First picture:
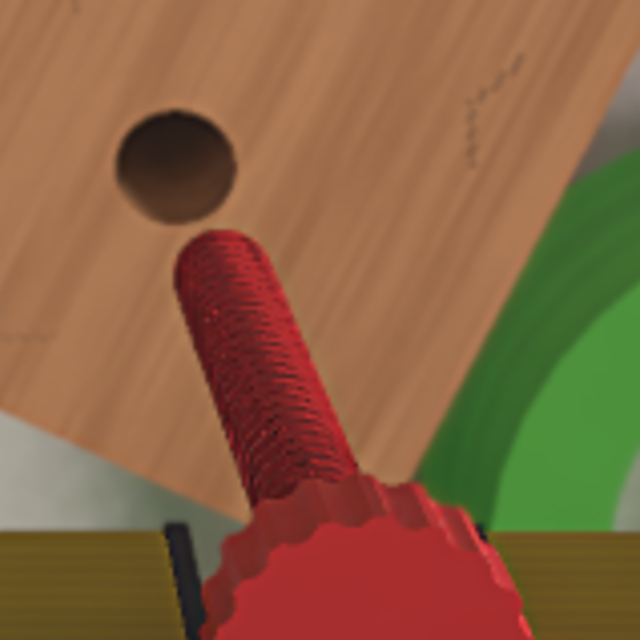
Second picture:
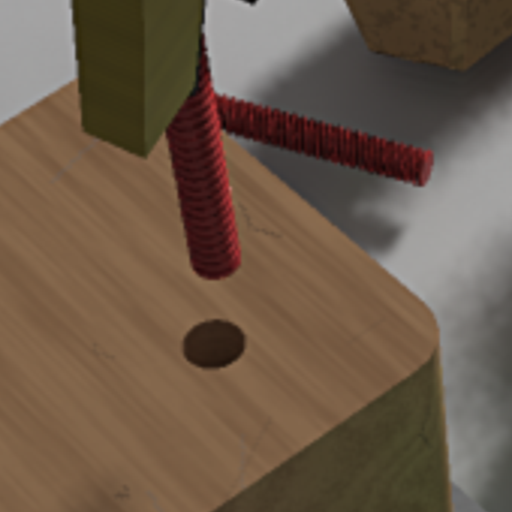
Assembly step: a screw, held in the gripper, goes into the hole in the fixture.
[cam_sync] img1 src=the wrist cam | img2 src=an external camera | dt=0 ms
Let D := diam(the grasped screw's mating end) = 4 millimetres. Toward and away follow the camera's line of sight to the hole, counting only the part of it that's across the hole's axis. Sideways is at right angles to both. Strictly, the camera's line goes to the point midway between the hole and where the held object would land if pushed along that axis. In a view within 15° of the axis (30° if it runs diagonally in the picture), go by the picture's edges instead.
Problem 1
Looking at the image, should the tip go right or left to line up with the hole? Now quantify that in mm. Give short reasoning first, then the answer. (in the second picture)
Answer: Tip at (216, 262), hole at (213, 344)
Gap along the axis ≈ 9.2 mm
Pushed straight in, it lands at (230, 342)
Its miss has a component of 17.1 px right
Scale that way ≈ 12.75 px/mm
Offset = 17.1 / 12.75 = 1.3 mm
Answer: left, 1.3 mm
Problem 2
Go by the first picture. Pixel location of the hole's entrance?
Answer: (175, 167)
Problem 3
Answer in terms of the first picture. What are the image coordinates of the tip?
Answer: (221, 273)
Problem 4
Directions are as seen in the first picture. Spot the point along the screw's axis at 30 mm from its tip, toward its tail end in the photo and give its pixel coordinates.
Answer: (357, 623)
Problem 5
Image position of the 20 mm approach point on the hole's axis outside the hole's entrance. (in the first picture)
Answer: (245, 349)
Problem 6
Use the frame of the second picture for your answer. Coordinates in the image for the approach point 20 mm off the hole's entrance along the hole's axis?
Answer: (179, 161)
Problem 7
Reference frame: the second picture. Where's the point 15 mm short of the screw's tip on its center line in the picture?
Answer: (190, 117)
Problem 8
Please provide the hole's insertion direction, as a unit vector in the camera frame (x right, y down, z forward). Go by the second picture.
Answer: [0.09, 0.55, 0.83]
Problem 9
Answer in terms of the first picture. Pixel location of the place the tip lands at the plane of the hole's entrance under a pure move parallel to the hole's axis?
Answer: (190, 194)
